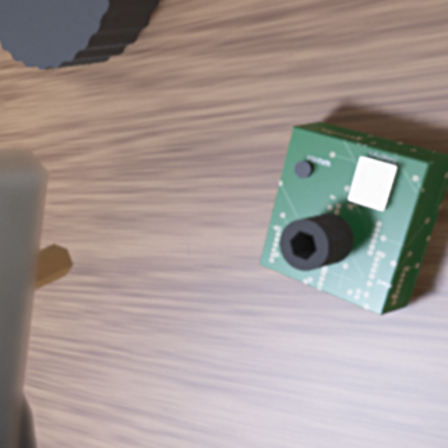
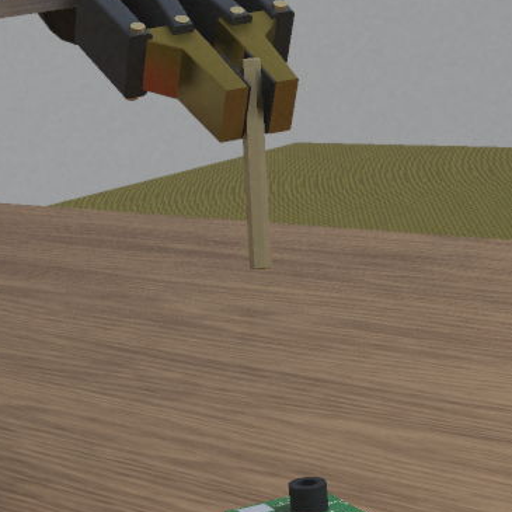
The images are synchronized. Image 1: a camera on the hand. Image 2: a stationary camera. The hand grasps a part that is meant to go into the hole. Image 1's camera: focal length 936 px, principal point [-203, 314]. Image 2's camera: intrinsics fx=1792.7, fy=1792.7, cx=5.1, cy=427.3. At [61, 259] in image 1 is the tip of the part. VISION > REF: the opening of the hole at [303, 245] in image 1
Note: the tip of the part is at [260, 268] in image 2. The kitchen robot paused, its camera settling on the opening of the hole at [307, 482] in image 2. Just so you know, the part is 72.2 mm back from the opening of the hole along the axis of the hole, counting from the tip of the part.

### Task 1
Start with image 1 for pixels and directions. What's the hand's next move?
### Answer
Tilt the part's tail end 9° toward the top of the picture and 3° further from the camera, pivoting on its leading end. Shift the part 9.1 mm toward the bottom of the picture and 3.7 mm further from the camera. Then push it straight in.
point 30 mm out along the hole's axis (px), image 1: [211, 269]
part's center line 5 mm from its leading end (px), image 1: [43, 267]
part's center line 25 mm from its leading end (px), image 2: [256, 187]
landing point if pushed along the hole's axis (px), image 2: [282, 490]
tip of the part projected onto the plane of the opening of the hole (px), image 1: [307, 202]

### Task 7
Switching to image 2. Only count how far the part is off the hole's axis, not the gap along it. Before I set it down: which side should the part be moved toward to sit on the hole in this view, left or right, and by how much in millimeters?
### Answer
Right, 8.1 millimeters

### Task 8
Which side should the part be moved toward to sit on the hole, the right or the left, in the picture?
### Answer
right
